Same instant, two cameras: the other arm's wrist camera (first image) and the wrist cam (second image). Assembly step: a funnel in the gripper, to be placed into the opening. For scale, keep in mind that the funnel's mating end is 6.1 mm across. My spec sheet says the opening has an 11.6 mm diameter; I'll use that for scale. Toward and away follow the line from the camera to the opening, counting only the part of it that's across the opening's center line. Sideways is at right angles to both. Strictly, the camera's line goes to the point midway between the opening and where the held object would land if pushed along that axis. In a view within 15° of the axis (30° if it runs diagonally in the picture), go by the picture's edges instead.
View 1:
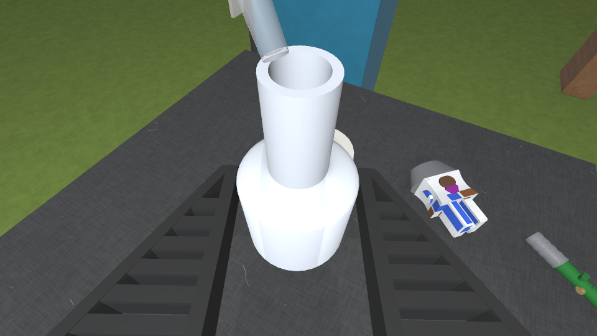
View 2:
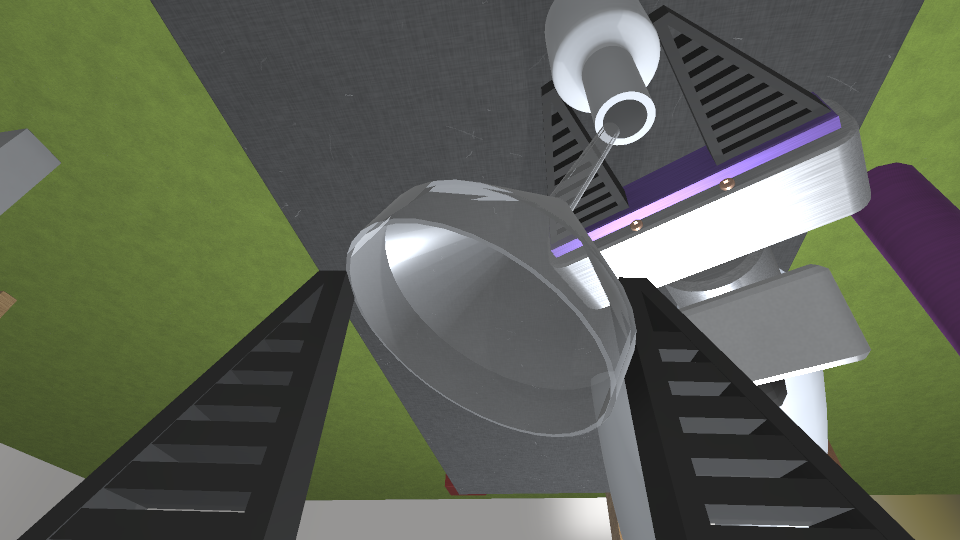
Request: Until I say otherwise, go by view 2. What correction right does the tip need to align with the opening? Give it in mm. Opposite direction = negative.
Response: 4

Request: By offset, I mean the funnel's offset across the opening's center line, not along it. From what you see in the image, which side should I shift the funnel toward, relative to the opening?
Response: The right

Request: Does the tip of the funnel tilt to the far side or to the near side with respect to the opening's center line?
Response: far side

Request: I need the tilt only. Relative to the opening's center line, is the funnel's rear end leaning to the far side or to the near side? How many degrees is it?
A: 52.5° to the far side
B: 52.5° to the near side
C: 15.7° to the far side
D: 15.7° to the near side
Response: D

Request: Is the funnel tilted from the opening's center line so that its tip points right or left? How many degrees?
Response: right, 22.9°
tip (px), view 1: [275, 56]
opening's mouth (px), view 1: [300, 69]
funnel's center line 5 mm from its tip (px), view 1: [264, 26]
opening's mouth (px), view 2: [624, 119]
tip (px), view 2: [610, 131]
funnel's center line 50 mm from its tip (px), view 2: [534, 242]
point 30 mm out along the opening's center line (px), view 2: [650, 190]
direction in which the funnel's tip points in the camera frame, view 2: [0.48, -0.64, 0.60]
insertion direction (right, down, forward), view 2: [0.02, -0.75, 0.66]
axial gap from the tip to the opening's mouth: 2 mm
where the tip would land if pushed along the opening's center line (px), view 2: [609, 127]
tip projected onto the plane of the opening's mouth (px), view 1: [276, 67]

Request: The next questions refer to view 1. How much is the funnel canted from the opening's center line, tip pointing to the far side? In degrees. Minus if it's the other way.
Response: -20.1

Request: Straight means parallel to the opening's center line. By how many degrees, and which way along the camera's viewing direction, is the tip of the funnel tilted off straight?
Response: 20.1° toward the camera

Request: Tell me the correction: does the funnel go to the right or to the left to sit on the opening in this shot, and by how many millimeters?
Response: To the right, 4 millimeters

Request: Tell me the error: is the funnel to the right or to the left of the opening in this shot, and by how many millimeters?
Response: To the left, 4 millimeters
